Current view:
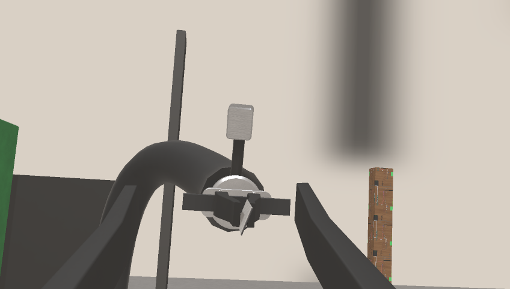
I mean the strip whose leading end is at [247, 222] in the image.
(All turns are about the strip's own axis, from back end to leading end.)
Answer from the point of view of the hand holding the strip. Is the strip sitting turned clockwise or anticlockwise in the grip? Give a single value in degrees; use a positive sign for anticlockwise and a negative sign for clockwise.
19.0
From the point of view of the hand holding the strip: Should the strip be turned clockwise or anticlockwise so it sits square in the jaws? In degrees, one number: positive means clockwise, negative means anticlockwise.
19.0
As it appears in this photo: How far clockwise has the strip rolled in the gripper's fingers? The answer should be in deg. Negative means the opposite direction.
19.0
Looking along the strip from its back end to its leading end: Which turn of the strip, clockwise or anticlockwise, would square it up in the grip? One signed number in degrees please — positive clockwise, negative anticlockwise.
19.0
